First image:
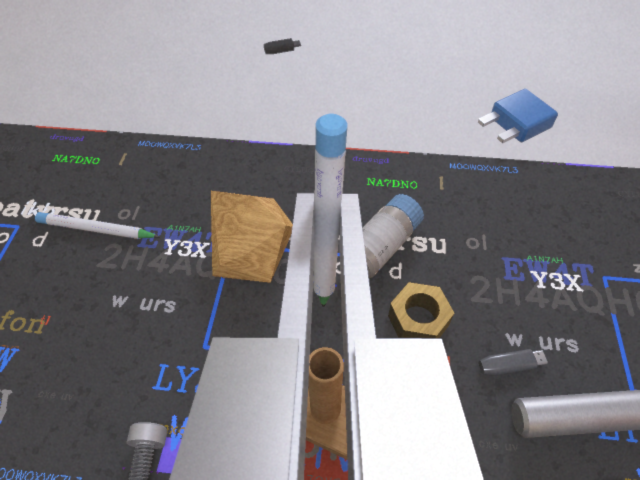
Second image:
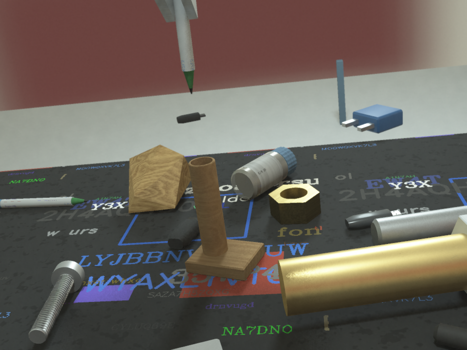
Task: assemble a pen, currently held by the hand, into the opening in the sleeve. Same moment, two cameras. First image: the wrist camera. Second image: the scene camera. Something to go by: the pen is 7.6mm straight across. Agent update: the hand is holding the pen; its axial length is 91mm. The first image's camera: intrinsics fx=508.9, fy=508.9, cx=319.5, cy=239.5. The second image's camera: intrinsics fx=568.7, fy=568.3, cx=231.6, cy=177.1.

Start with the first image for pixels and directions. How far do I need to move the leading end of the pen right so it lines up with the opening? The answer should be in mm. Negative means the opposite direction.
0

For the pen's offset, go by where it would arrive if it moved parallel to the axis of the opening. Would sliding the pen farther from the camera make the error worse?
Yes

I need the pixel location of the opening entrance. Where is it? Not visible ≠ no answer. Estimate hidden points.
(324, 364)

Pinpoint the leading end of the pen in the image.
(323, 306)

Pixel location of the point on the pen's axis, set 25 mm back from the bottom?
(324, 271)

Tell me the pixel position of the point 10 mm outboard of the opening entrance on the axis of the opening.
(324, 355)

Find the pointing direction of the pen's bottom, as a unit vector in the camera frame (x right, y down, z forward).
[-0.02, 0.58, 0.81]

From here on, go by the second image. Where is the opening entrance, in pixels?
(201, 161)

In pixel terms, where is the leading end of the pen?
(191, 93)

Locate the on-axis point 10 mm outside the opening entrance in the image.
(199, 145)

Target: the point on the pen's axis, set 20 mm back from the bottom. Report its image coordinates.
(187, 60)

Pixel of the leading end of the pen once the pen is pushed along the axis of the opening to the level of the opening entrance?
(201, 157)

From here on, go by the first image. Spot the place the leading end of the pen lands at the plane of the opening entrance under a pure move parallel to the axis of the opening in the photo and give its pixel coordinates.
(324, 349)

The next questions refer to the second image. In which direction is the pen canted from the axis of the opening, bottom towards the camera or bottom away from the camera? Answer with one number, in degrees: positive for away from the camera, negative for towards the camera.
0
